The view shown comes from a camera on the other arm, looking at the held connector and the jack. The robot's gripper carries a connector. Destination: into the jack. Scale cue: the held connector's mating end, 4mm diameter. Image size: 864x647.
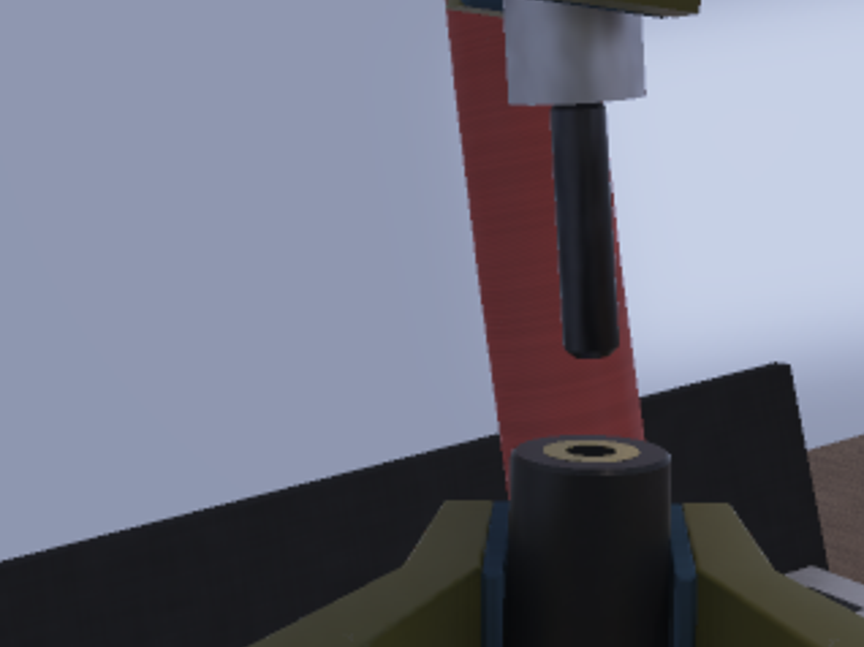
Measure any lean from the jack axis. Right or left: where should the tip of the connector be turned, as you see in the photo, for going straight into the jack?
left
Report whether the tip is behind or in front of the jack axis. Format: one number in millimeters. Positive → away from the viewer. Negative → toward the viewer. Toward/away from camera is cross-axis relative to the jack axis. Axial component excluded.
-19
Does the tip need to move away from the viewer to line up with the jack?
Yes
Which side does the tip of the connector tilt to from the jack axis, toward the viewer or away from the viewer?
Away
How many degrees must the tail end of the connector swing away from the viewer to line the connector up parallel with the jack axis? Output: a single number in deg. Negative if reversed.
+4
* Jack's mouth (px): (591, 451)
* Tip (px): (592, 354)
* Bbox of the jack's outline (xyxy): [565, 445, 617, 457]
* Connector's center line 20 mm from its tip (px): (575, 71)
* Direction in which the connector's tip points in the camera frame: [0.06, 1.00, -0.01]
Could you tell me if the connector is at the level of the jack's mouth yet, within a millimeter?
No
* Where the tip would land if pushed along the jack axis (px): (588, 512)
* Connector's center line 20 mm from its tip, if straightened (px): (597, 70)
